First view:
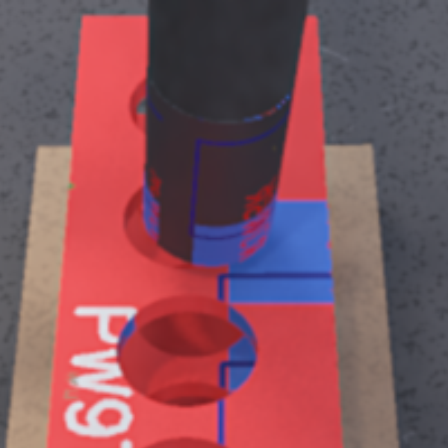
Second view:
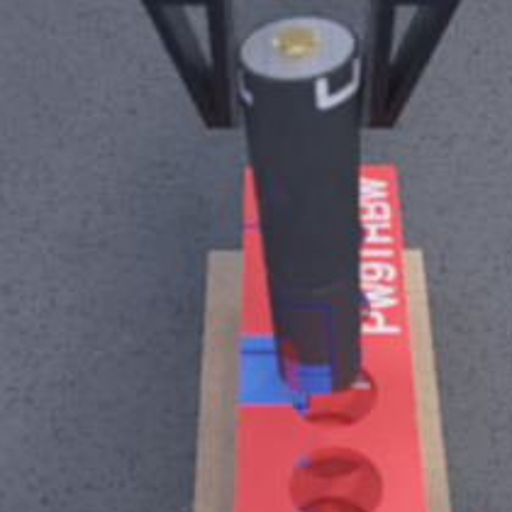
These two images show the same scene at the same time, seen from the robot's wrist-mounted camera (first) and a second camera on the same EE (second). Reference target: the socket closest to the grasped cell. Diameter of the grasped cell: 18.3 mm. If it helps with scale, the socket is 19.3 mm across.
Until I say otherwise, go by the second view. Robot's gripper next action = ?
Swing the grasped cell's tail end 5 deg right and 4 deg towards the camera, pivoting on its tip. Shift the grasped cell 3.1 mm right and 3.5 mm towards the camera. Then push it straight in.
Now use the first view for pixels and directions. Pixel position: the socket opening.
(189, 218)
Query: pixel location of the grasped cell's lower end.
(208, 215)
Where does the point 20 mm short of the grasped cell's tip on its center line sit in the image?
(217, 111)
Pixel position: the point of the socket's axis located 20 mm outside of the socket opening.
(184, 109)
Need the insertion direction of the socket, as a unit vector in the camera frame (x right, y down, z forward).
[0.00, 0.51, 0.86]
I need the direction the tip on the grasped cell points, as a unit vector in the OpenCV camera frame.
[-0.08, 0.44, 0.89]
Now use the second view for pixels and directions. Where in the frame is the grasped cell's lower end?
(319, 364)
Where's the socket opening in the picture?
(332, 391)
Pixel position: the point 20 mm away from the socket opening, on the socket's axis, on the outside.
(337, 327)
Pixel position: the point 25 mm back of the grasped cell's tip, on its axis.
(313, 269)
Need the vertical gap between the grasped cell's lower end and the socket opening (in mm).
4.5 mm
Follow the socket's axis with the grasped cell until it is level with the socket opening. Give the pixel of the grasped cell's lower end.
(319, 377)
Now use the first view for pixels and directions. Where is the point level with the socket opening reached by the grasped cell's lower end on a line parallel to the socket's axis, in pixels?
(208, 237)
